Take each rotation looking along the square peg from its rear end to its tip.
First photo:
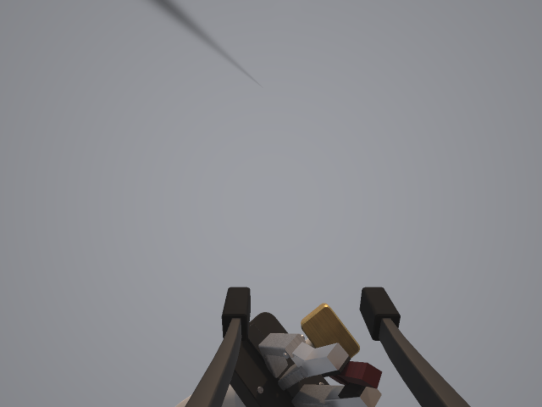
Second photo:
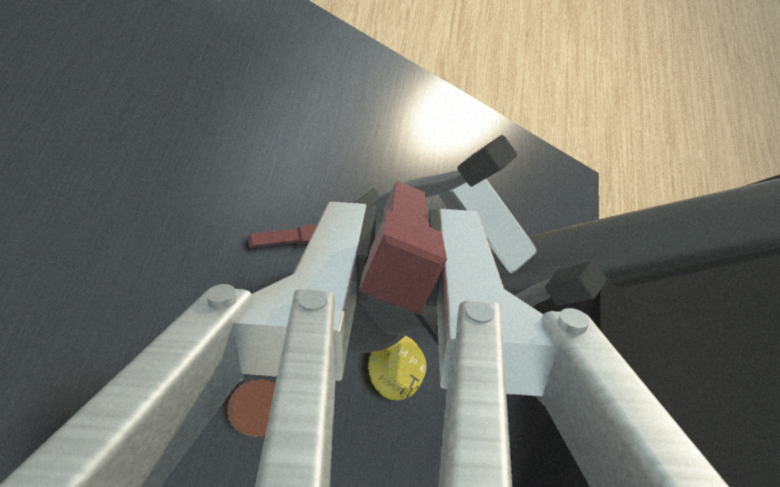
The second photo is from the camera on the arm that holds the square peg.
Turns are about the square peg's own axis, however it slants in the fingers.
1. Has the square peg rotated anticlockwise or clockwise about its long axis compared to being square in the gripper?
Clockwise
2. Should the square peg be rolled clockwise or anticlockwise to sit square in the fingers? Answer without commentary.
Anticlockwise
